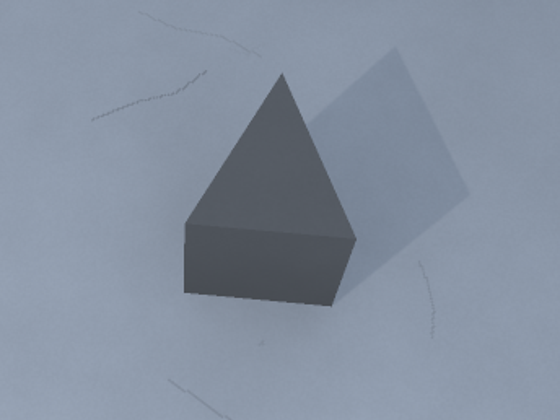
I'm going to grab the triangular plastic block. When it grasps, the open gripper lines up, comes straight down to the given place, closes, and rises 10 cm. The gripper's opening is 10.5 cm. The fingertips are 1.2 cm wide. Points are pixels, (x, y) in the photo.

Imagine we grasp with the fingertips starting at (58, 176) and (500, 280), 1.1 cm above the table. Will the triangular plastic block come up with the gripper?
Yes
